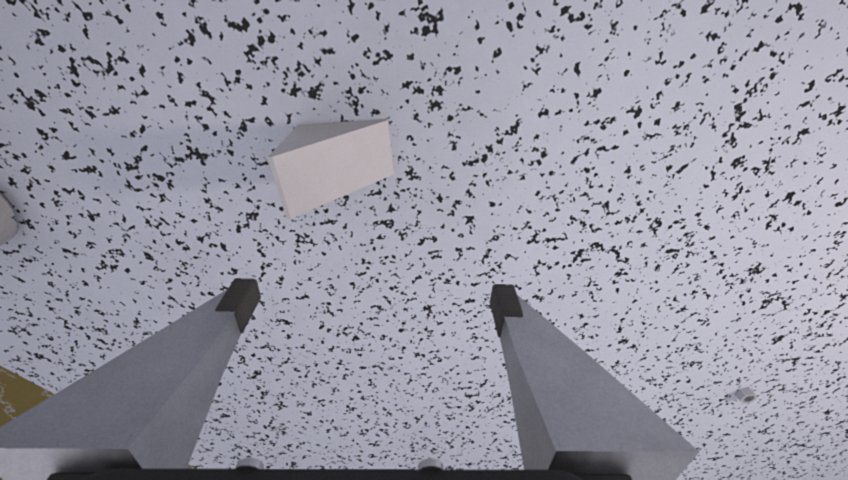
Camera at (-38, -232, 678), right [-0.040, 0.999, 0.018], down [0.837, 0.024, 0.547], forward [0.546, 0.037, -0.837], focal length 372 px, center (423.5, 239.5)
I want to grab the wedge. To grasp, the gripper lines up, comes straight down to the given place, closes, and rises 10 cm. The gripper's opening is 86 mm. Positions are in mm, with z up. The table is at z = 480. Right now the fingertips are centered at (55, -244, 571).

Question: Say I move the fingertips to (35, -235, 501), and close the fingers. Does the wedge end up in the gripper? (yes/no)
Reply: no

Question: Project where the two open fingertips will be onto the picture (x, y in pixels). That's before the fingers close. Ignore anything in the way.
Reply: (319, 165) and (490, 171)
